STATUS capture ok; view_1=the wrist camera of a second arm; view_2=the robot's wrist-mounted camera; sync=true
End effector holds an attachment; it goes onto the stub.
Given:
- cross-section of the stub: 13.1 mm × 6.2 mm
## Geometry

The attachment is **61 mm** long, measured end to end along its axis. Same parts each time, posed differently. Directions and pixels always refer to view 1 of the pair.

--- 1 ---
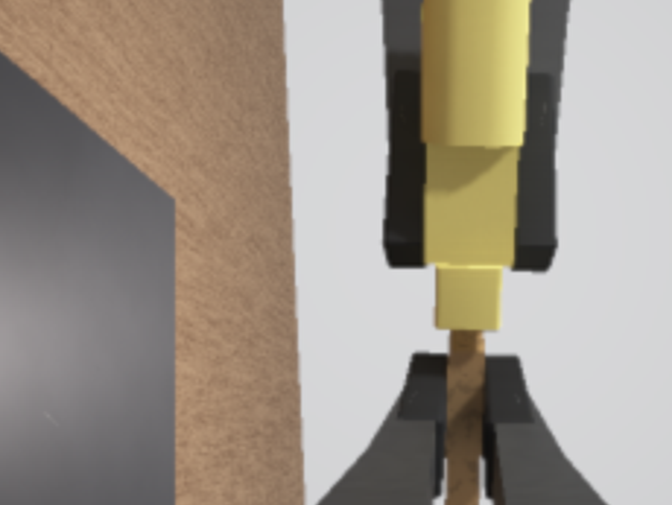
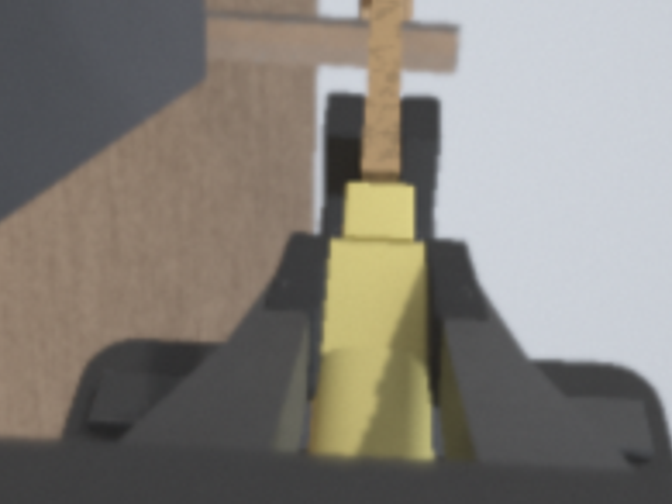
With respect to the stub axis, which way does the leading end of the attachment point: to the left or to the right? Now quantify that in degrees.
0 deg
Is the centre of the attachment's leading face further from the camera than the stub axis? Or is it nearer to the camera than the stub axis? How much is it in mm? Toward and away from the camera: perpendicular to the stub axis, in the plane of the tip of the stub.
0.0 mm
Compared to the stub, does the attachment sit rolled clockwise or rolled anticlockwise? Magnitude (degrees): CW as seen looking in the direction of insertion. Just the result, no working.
0 deg
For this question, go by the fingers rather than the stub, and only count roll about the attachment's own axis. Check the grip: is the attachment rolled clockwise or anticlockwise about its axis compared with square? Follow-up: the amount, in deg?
0 deg
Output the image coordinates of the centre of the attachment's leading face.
[467, 312]
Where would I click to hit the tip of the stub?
[466, 337]

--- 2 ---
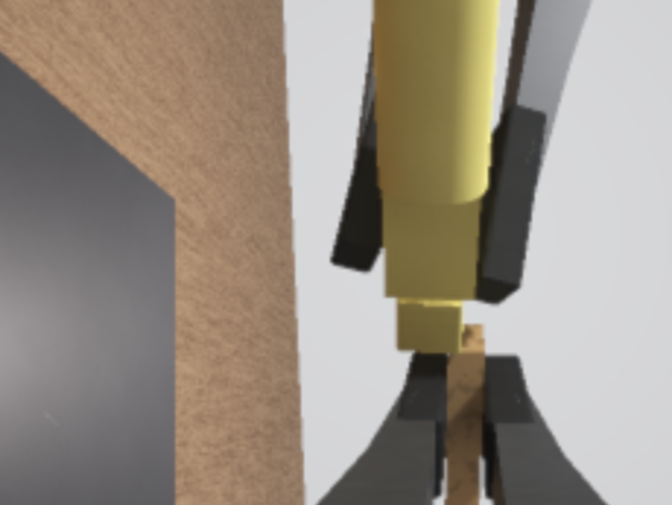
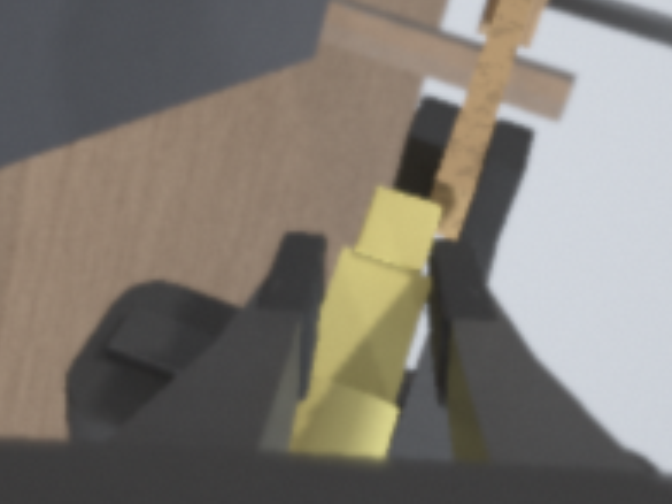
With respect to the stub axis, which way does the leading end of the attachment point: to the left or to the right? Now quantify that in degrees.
left, 1 deg
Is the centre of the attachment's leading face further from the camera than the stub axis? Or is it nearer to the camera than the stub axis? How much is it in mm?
further, 0.1 mm
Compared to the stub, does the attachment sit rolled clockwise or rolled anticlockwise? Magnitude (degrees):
clockwise, 1 deg
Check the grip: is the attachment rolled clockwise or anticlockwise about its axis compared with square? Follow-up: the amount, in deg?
clockwise, 2 deg
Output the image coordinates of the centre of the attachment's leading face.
[431, 318]
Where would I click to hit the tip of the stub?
[466, 337]

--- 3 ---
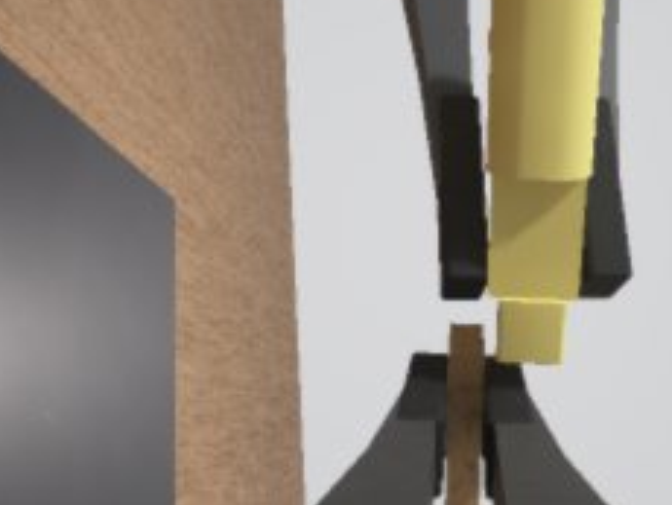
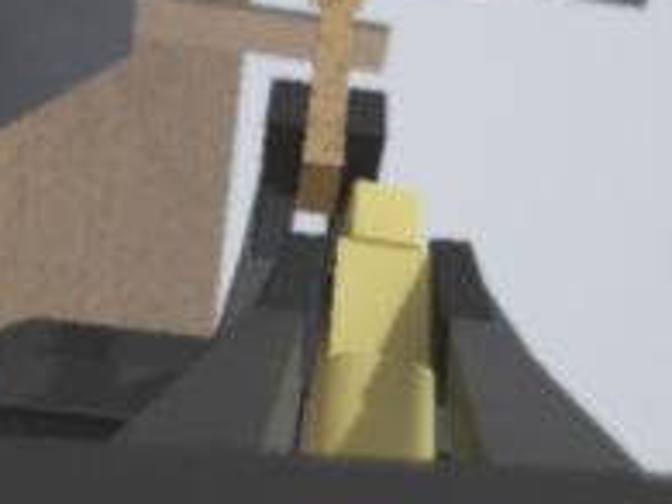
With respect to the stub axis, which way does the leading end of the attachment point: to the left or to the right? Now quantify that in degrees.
0 deg
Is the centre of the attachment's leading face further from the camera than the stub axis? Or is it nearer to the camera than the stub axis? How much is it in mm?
nearer, 3.2 mm
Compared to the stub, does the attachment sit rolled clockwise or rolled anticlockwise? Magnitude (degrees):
clockwise, 3 deg
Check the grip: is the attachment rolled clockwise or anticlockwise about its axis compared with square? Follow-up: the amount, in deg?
clockwise, 10 deg
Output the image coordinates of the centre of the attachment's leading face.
[528, 341]
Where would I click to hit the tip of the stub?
[466, 337]
